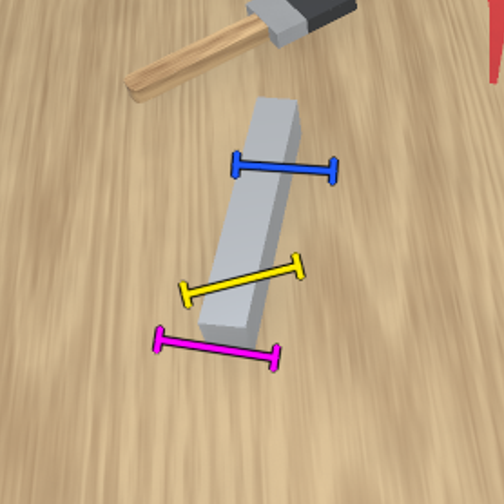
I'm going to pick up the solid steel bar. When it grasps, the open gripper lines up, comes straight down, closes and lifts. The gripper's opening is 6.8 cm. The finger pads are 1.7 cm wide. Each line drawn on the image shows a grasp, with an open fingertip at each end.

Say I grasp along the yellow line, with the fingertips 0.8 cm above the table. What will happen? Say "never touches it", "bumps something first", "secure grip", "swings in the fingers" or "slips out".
swings in the fingers
